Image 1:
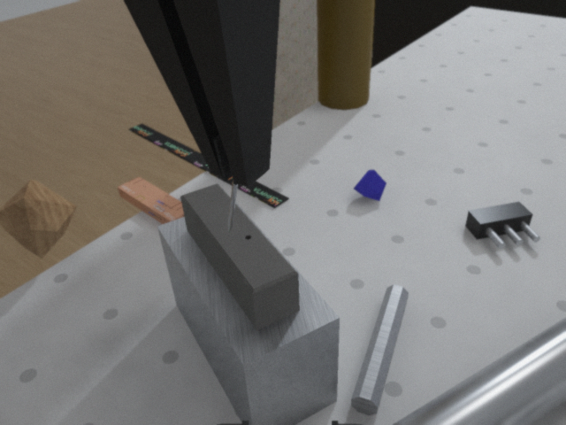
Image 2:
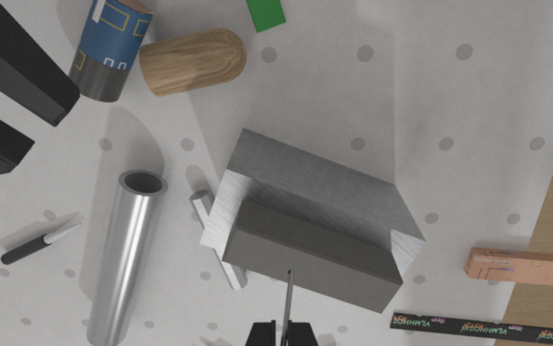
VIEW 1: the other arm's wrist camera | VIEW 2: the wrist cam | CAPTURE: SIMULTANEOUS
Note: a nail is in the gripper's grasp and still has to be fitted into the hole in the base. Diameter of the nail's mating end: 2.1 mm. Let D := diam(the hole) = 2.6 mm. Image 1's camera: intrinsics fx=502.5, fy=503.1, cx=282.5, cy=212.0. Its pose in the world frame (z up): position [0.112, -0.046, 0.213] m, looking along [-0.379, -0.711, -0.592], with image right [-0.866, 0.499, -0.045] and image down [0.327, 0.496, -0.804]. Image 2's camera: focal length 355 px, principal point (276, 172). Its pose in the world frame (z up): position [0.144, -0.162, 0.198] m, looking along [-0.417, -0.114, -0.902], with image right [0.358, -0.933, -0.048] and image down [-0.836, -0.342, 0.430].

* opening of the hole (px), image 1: (248, 237)
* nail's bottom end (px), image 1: (229, 232)
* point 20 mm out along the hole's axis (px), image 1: (243, 198)
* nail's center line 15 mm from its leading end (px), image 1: (233, 199)
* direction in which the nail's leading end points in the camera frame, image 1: [-0.15, 0.86, 0.49]
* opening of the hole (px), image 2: (291, 272)
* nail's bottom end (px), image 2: (292, 268)
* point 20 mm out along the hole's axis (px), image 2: (290, 308)
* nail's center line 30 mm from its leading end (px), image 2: (283, 343)
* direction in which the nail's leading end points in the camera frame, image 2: [0.13, -0.61, 0.78]
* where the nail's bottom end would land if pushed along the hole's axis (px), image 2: (292, 254)
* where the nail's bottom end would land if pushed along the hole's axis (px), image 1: (231, 248)

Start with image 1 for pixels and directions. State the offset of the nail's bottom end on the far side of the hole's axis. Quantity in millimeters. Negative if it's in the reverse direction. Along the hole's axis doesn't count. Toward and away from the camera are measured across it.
-6.2

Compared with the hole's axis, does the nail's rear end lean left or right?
right

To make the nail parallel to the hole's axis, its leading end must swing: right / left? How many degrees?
right, 12.3 deg

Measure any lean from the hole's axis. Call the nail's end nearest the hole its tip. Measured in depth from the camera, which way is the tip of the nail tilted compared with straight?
Toward the camera

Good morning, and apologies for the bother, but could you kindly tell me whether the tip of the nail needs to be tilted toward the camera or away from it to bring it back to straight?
Away

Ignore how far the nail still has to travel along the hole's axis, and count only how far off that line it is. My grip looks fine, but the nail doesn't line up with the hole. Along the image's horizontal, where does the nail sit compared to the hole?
To the left of it.

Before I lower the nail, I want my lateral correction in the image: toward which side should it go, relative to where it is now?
The right.
